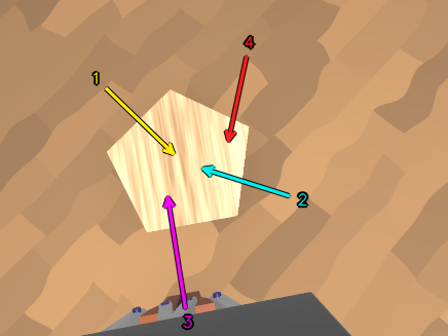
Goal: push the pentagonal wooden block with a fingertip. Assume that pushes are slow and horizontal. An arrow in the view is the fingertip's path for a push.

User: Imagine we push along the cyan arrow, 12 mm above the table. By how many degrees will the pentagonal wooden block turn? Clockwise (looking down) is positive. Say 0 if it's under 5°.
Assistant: 0
